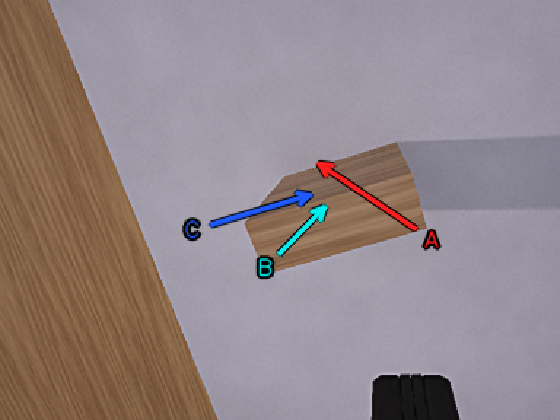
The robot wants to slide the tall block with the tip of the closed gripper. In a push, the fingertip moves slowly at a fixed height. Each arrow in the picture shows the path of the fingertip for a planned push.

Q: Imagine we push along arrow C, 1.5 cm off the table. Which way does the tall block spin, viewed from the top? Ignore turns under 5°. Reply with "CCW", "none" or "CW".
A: none
